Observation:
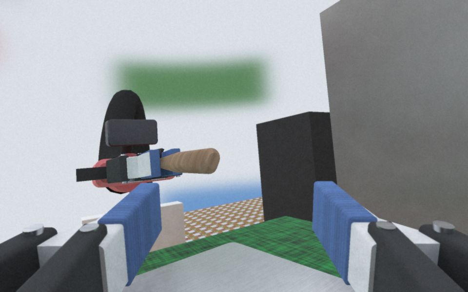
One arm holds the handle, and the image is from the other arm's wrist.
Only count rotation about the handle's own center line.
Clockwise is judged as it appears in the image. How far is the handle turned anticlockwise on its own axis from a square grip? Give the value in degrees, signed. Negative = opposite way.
-27
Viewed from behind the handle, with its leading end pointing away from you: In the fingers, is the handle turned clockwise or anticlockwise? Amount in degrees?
Anticlockwise, 27°
